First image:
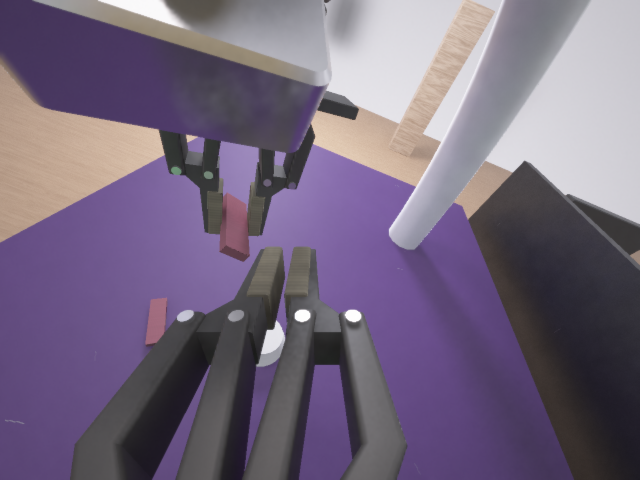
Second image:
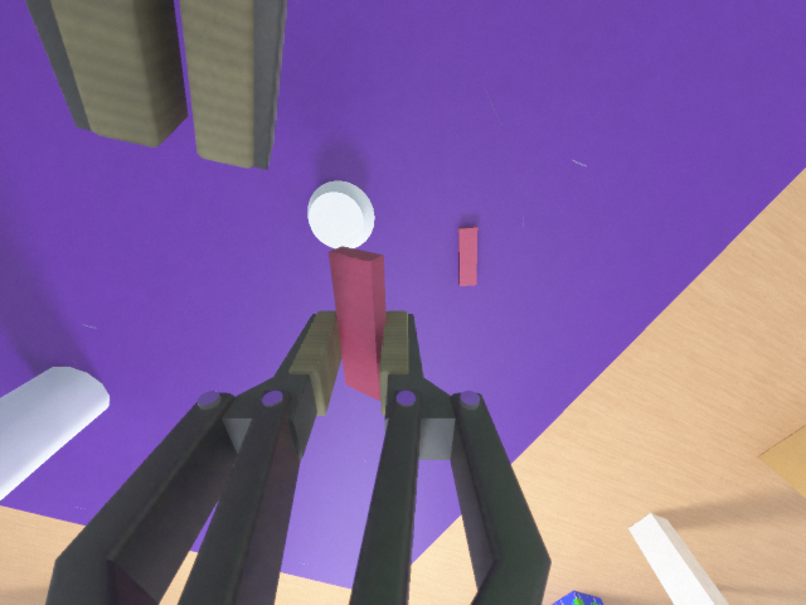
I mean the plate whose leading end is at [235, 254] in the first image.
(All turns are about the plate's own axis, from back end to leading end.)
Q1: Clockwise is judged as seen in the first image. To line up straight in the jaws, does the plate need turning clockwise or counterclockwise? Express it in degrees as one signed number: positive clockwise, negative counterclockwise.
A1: -32
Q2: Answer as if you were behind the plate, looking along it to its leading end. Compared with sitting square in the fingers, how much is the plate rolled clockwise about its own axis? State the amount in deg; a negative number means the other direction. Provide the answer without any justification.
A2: -32
